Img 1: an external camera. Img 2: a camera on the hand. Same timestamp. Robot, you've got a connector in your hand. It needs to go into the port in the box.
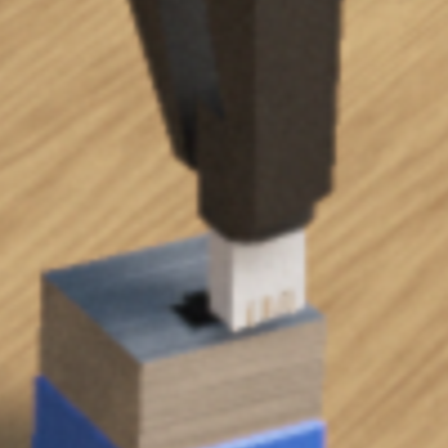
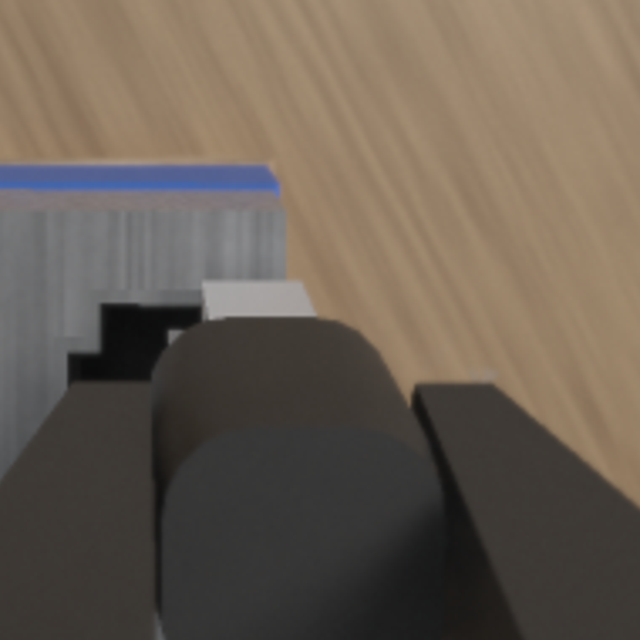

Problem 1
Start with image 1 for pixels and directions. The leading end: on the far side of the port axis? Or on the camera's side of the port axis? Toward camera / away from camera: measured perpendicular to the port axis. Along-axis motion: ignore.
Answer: Camera's side
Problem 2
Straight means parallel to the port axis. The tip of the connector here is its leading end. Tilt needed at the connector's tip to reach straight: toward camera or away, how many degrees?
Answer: Toward, 4°
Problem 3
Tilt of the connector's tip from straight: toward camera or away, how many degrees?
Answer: Away, 4°
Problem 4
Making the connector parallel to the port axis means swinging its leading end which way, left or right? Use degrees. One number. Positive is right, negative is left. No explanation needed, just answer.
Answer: -3
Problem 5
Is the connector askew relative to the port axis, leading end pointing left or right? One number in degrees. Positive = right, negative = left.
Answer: 3
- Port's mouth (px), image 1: [218, 309]
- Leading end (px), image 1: [257, 309]
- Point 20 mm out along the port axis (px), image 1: [223, 182]
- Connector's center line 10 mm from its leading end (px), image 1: [256, 248]
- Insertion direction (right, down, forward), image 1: [-0.03, 0.90, 0.43]
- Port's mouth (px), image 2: [153, 394]
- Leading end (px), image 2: [250, 366]
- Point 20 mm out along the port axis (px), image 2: [146, 469]
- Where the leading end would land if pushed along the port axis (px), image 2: [249, 359]
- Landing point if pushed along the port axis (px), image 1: [256, 325]
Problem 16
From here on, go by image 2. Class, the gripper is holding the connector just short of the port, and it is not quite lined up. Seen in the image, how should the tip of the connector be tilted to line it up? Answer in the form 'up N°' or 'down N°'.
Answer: down 5°
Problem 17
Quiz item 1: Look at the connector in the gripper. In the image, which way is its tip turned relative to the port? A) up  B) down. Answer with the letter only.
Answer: A
